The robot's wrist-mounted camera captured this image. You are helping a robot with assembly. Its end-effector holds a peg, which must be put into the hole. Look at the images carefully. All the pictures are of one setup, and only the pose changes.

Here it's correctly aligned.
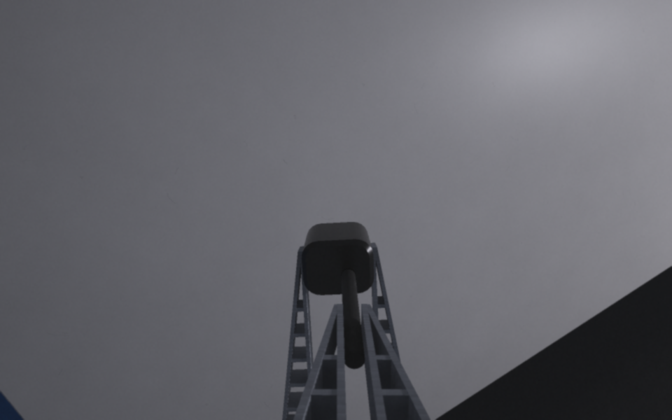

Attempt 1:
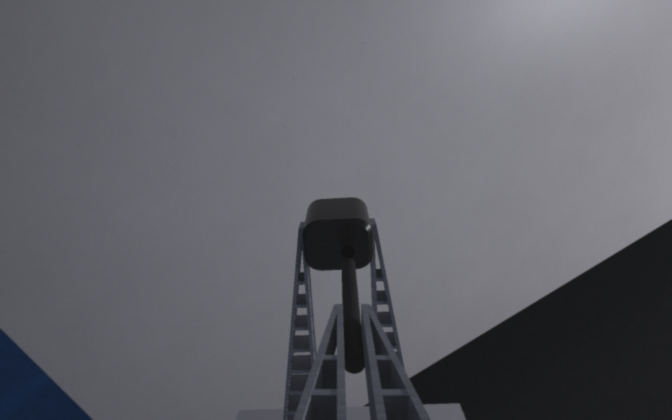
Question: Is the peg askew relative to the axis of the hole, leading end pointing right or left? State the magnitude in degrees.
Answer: 0°
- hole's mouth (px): (347, 252)

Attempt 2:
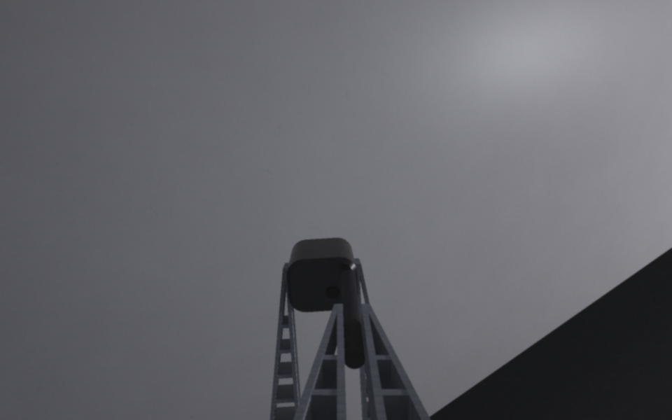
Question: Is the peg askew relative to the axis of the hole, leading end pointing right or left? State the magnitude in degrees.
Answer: 2° right
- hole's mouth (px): (332, 292)

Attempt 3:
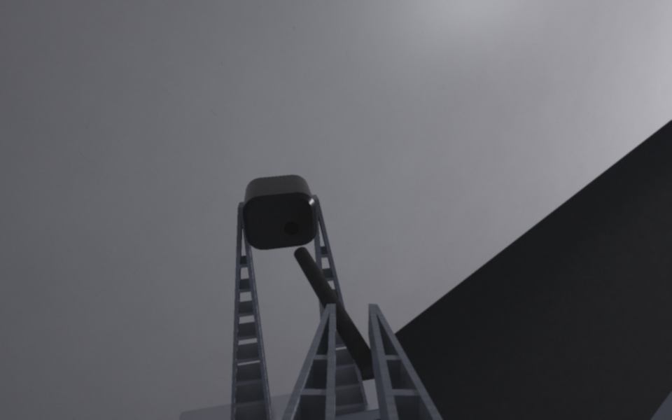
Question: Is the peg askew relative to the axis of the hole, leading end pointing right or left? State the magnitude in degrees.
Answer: 13° left
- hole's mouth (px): (291, 228)

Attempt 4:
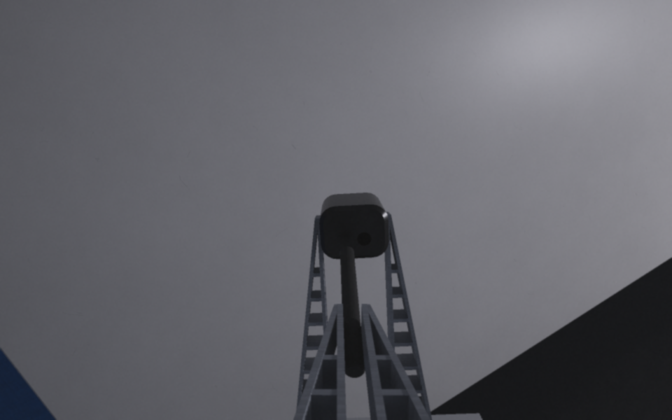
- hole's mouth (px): (364, 239)

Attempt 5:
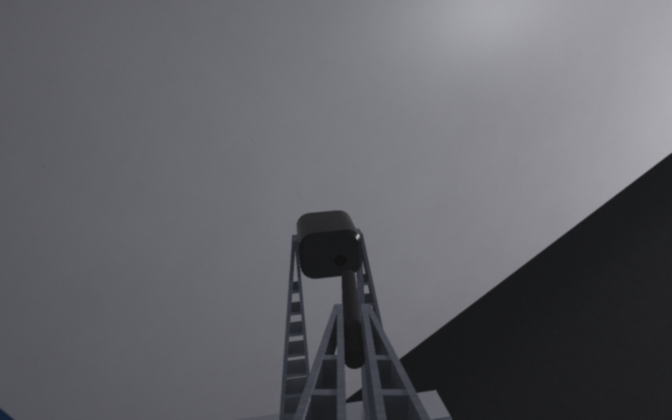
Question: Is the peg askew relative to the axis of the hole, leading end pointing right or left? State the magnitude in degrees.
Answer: 6° right
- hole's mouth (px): (340, 260)

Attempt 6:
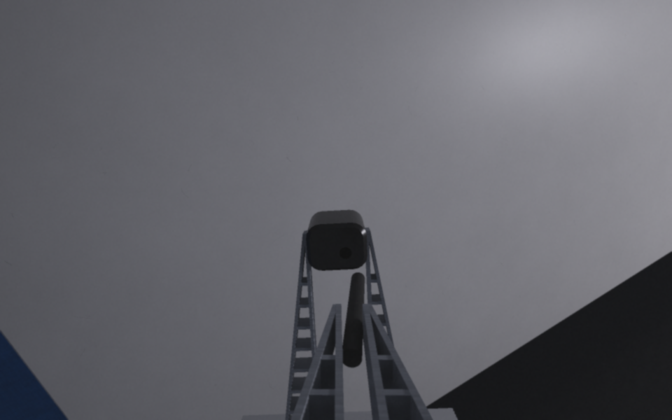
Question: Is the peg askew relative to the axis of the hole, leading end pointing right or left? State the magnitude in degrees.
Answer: 5° right
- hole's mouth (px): (345, 253)
